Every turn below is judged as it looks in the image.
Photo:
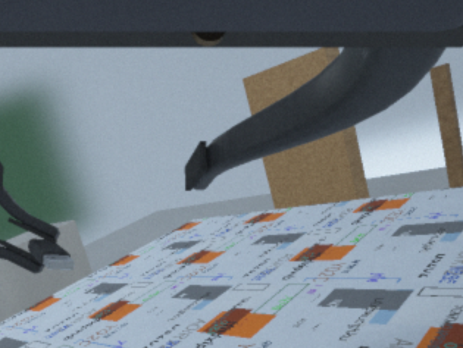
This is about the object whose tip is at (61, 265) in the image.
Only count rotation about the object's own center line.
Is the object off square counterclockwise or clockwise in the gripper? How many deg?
counterclockwise, 21°
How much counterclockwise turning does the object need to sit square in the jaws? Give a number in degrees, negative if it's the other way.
-21
